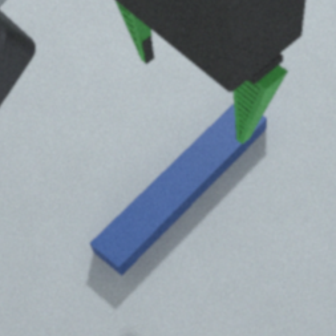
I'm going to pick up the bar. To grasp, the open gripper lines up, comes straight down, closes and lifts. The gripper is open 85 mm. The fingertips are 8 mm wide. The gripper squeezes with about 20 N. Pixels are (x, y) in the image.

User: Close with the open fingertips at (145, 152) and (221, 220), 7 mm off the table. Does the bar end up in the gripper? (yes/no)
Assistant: yes
